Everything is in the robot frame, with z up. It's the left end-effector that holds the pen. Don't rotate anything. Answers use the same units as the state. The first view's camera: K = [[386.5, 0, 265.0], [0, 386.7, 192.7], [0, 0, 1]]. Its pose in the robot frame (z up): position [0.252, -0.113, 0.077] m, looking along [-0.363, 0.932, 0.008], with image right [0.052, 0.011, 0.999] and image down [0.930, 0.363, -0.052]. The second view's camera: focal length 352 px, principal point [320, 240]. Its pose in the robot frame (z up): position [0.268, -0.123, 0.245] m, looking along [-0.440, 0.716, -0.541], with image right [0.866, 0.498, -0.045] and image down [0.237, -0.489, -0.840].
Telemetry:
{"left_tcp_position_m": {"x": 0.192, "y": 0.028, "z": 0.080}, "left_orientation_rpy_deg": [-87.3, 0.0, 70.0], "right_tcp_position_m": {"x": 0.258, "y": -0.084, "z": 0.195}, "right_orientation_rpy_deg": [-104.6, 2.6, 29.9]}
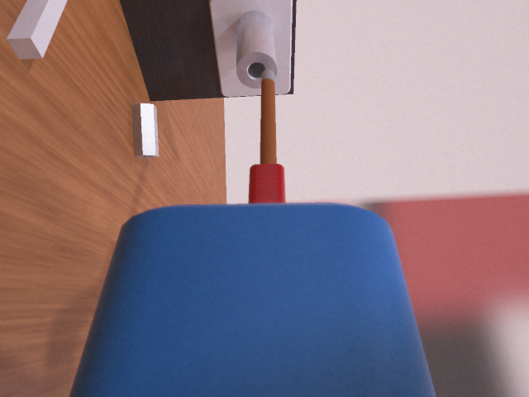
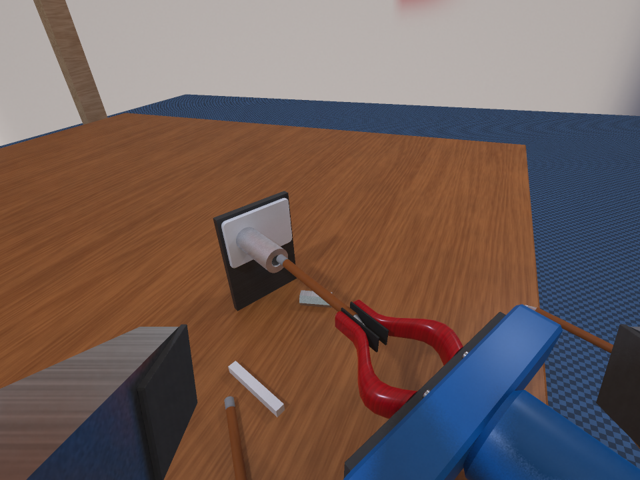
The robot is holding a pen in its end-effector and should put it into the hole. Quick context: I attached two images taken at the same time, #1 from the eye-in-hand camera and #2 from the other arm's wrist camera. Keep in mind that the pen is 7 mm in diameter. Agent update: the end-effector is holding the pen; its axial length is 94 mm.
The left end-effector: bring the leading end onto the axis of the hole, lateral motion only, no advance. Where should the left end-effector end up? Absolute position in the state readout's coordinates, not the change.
{"x": 0.192, "y": 0.028, "z": 0.074}
